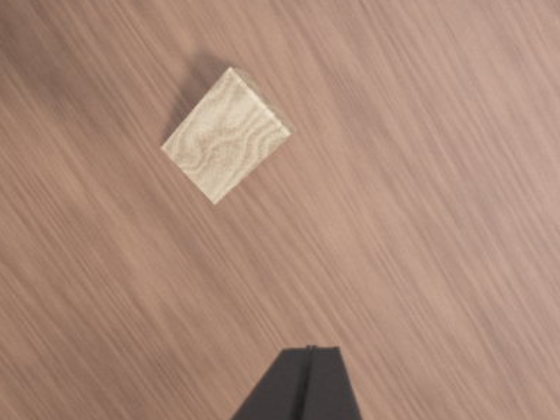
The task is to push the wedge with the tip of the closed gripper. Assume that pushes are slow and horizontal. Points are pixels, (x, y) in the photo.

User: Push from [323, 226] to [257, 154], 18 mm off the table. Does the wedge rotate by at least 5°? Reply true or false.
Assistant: false
